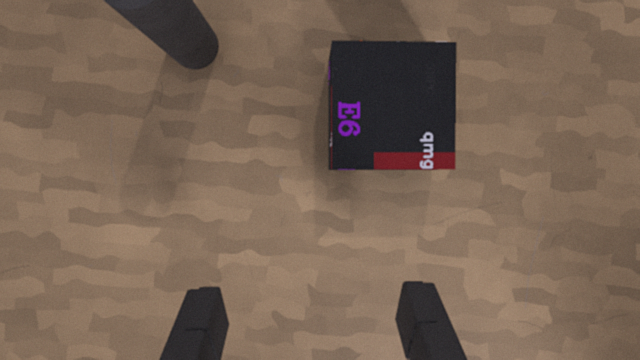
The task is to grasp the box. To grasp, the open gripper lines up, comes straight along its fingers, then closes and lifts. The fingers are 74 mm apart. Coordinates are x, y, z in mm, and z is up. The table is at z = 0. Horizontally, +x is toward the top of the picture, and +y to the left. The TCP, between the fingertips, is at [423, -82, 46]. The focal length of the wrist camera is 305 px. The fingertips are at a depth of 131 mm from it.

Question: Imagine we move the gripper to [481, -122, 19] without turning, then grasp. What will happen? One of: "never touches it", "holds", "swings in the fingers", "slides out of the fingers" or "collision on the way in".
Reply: holds

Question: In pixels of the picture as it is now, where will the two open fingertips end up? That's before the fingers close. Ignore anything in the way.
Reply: [317, 170] and [459, 168]

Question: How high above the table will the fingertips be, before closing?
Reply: 19 mm
